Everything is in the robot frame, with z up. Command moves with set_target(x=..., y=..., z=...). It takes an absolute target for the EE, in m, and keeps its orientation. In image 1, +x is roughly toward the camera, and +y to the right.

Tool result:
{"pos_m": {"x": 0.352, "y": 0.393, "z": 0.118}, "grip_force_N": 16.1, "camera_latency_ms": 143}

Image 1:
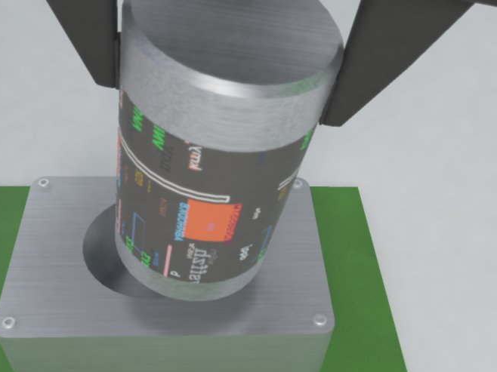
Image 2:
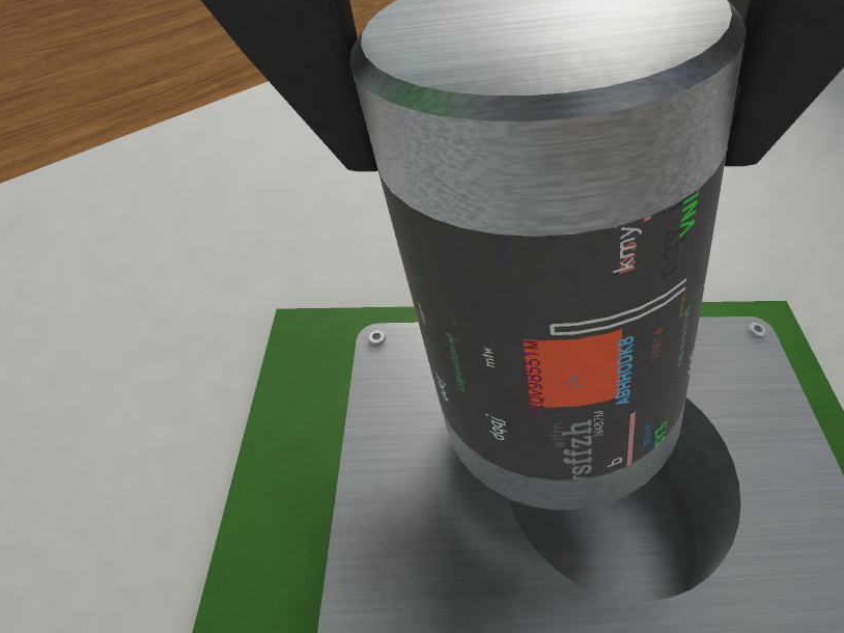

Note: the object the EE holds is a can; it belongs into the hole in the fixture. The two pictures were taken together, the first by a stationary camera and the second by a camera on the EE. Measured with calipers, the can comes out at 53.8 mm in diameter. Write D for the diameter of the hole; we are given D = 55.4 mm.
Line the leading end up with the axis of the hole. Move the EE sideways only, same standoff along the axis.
set_target(x=0.341, y=0.379, z=0.118)

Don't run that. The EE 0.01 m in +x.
set_target(x=0.362, y=0.393, z=0.118)
